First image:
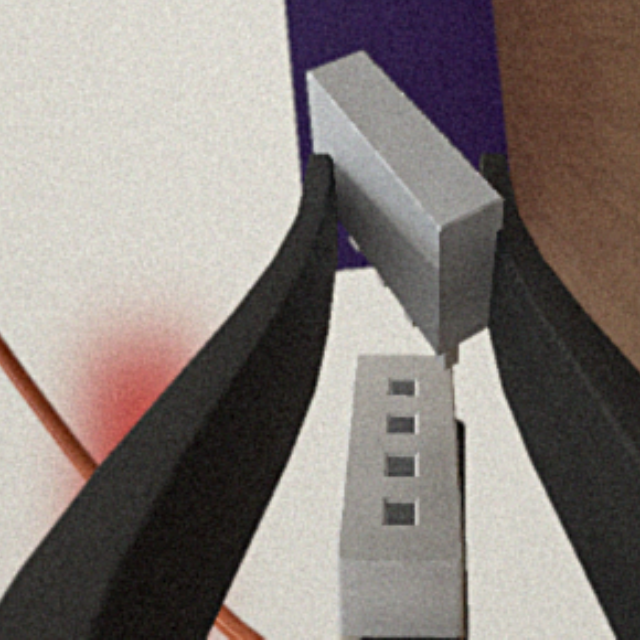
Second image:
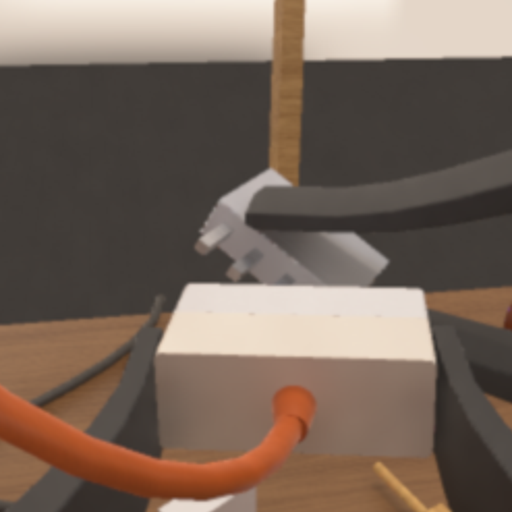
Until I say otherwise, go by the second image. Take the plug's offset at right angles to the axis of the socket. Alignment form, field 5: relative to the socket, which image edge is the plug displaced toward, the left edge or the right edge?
Left edge
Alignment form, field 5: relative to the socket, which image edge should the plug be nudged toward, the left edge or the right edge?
Right edge
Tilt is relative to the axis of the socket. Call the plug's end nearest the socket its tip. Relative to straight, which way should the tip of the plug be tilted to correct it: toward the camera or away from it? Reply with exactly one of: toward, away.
toward
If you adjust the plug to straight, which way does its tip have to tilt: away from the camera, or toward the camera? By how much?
Toward the camera, 4 degrees
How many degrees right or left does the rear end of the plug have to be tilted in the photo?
20° left.
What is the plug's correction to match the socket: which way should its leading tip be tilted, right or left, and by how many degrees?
Right, 20 degrees
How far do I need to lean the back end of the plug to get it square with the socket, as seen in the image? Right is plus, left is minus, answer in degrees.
-20°
